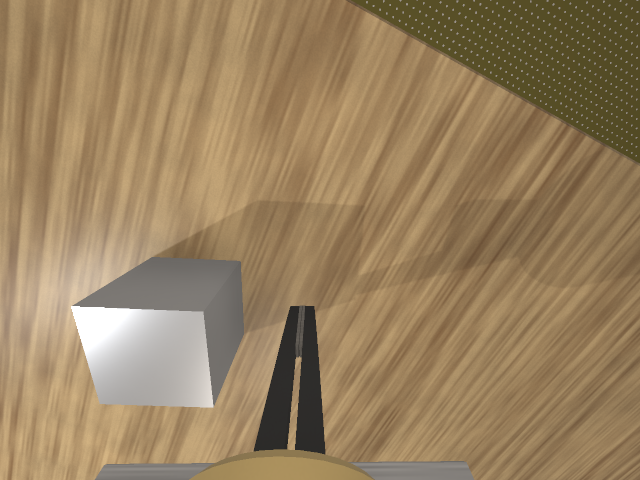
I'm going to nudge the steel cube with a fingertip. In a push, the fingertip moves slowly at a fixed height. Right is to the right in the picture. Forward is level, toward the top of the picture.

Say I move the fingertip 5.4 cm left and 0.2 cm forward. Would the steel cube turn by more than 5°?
No.
